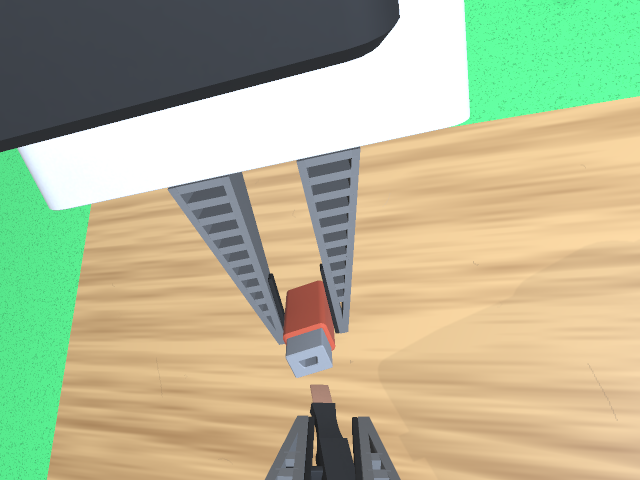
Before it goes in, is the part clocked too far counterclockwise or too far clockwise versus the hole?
clockwise

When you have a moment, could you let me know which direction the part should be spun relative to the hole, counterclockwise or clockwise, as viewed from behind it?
Counterclockwise

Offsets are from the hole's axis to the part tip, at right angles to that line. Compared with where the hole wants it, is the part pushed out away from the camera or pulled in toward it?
Pushed out

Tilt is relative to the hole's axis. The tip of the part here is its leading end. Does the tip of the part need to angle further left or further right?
Further right

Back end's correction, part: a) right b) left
b

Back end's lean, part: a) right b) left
a

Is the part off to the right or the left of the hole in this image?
The right

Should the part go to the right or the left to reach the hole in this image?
The left

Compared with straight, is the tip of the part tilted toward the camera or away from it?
The tip is tilted 3° away from the camera.
